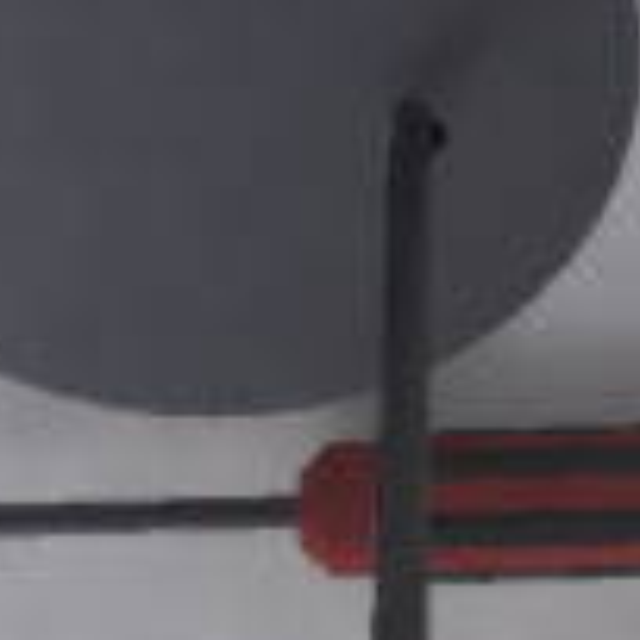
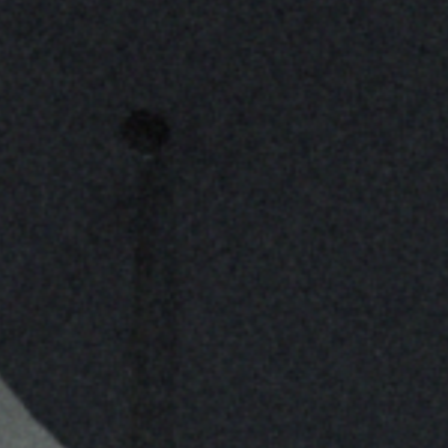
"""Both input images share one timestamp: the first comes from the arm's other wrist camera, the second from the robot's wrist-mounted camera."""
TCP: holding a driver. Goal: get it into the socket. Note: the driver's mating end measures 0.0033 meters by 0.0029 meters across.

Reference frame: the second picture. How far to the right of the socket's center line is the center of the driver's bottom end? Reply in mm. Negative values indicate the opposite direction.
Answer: +1.3

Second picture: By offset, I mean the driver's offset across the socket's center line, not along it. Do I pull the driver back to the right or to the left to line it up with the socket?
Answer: left

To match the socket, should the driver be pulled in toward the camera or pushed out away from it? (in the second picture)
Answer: Pulled in

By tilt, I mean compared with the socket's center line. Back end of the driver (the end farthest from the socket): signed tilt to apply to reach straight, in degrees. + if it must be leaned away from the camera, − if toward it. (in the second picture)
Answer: -5°

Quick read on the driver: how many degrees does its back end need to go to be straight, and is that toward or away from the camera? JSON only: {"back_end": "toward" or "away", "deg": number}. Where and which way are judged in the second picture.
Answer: {"back_end": "toward", "deg": 5}

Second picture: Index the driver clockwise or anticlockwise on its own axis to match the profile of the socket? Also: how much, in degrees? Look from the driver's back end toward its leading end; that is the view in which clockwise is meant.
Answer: anticlockwise, 16°

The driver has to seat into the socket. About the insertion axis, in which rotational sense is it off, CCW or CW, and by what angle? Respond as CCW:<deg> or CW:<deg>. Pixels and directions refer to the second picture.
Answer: CW:16

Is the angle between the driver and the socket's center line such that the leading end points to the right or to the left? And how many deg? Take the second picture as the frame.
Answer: left, 1°
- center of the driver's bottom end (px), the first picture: (410, 114)
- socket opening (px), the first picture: (423, 137)
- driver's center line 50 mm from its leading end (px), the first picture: (402, 519)
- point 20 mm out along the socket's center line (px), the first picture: (426, 294)
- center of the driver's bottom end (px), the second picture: (157, 176)
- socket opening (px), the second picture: (145, 133)
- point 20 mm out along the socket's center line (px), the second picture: (136, 246)
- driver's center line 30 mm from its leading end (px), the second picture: (153, 394)
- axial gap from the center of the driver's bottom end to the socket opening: 1.3 mm
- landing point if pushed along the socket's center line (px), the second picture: (158, 169)
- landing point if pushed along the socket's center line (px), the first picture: (410, 104)
